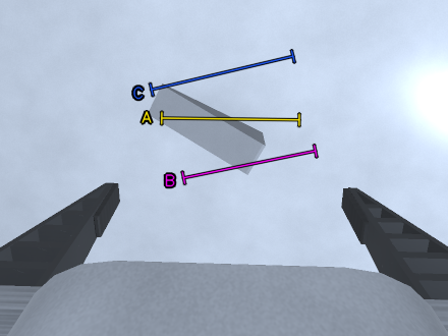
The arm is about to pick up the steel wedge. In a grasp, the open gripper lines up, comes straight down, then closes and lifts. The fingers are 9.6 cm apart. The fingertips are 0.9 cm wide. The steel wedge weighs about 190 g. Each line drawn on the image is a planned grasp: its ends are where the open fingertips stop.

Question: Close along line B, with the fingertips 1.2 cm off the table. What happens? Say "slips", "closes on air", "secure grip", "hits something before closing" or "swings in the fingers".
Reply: slips
